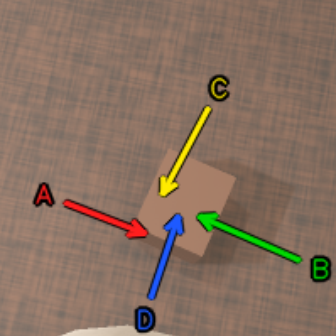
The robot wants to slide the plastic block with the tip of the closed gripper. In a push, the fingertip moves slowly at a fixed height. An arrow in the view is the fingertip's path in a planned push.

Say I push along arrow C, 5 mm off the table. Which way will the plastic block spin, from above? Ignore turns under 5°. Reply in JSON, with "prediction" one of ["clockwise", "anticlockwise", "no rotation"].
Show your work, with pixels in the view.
The push goes from (207, 108) to (162, 193).
In the view, it goes mostly down.
The center of mass is at (181, 207).
The push's line passes left of the center of mass.
Pushing down, left of the center of mass, turns it counterclockwise.
Answer: {"prediction": "anticlockwise"}
